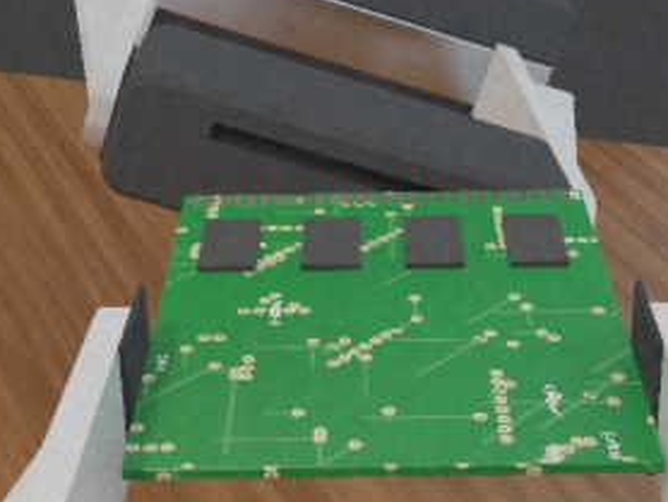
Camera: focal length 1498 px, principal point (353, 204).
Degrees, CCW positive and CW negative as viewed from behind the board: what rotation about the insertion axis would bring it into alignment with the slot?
-19°
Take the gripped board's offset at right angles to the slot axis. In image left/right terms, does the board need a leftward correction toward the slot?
No
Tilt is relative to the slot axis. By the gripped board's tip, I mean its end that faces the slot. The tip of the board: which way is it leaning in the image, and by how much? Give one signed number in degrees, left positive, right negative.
-3°
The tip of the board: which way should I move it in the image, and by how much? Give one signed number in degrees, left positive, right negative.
3°
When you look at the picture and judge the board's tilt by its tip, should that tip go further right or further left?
The tip should go further left.
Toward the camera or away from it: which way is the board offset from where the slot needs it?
Toward
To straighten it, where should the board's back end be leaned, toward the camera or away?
It should be leaned toward the camera.
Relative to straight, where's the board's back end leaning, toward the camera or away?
It's leaning away from the camera.
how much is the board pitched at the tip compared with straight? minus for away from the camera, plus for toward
+6°
